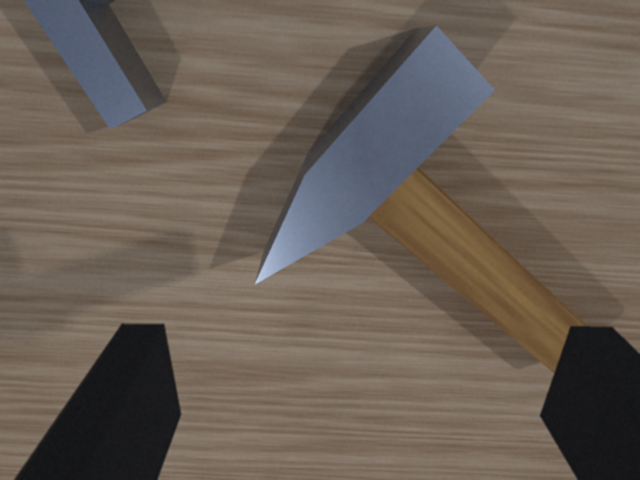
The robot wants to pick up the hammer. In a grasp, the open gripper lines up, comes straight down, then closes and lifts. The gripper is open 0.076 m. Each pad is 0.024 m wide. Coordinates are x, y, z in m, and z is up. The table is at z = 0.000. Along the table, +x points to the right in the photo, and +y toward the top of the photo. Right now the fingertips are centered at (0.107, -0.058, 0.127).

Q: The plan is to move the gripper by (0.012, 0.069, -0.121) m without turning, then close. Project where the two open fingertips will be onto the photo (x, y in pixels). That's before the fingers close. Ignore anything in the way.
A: (275, 11) and (467, 14)

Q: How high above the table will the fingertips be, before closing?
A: 0.006 m

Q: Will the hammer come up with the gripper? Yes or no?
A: No
